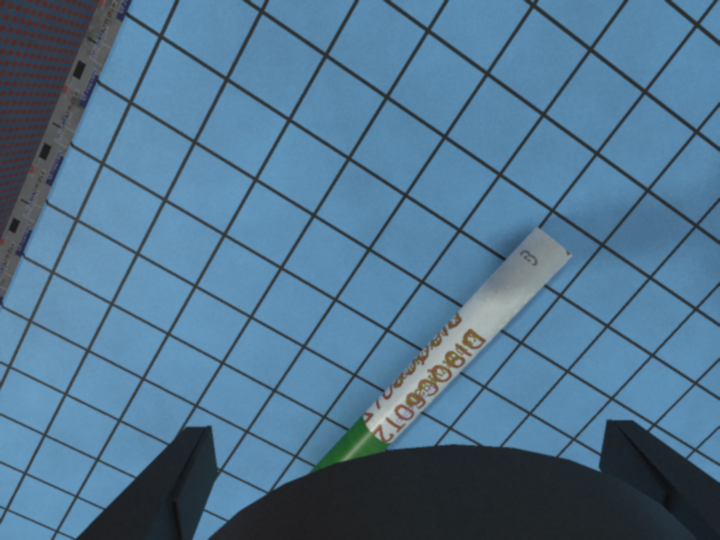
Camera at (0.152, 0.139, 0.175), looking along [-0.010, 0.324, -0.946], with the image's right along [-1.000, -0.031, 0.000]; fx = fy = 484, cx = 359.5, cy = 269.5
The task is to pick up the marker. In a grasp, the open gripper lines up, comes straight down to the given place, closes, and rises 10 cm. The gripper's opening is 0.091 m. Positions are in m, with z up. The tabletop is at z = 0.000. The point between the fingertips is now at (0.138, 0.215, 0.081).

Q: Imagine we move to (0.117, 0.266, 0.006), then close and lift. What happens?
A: It's held firmly, and lifts cleanly.

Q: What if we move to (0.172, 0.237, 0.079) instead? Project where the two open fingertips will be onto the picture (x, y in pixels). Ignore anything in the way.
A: (90, 514) and (449, 509)

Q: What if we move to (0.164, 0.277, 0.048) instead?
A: (176, 534) and (443, 530)
